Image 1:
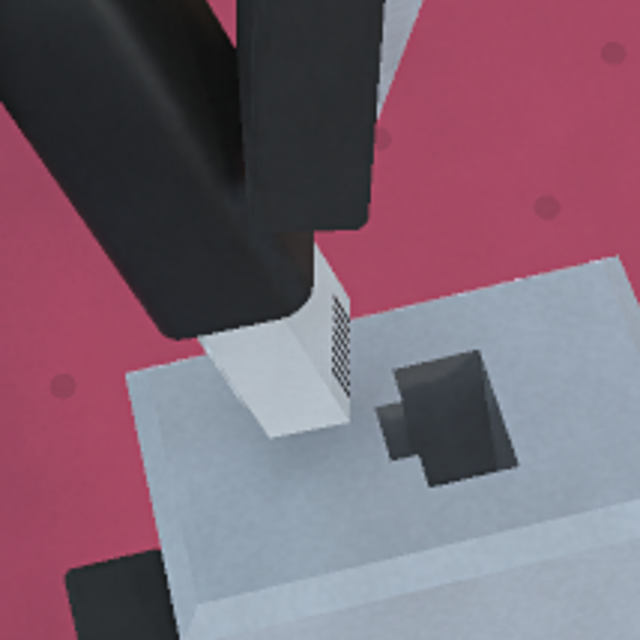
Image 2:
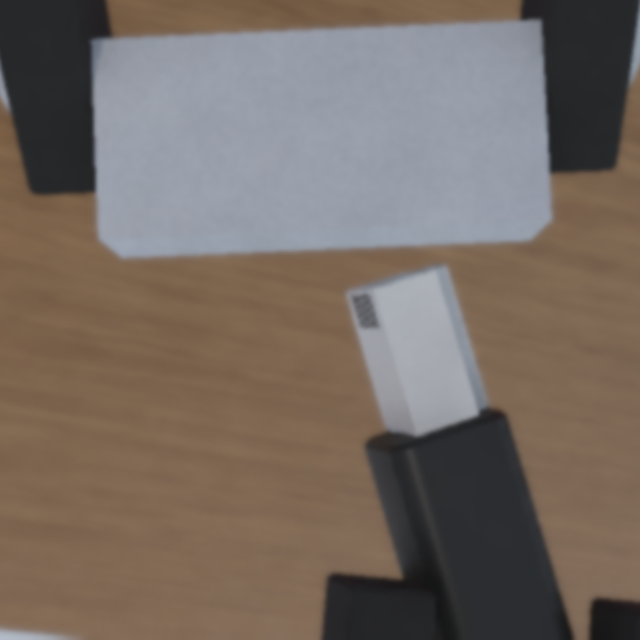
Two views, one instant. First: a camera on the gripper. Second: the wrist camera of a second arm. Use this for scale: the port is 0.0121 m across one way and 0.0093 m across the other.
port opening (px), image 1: (454, 417)
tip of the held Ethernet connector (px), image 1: (311, 369)
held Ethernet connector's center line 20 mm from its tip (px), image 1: (213, 216)
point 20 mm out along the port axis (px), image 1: (426, 241)
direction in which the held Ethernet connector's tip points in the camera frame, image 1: [0.42, 0.68, 0.60]
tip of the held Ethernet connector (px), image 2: (389, 280)
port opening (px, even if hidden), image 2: (288, 246)
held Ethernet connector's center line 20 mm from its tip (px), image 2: (446, 473)
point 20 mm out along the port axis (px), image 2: (296, 451)
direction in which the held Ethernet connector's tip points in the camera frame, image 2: [-0.28, -0.95, 0.10]
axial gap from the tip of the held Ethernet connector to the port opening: 4 mm
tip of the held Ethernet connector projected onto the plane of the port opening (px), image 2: (387, 240)
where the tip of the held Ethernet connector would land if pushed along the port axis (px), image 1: (318, 402)

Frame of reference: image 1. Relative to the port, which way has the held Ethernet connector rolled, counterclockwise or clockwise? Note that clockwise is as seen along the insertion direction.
clockwise

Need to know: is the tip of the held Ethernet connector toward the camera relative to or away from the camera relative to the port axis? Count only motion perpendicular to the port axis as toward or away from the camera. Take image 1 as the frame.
away

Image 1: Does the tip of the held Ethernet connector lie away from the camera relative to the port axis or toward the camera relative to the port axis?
away

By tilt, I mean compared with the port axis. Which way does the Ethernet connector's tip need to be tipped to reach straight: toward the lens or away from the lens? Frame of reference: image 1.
Toward the lens, by 2°.

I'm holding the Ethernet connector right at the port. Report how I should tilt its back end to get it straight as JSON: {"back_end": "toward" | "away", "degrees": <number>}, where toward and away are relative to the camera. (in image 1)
{"back_end": "away", "degrees": 2}

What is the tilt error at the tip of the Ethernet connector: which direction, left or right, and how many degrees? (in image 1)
Right, 14°
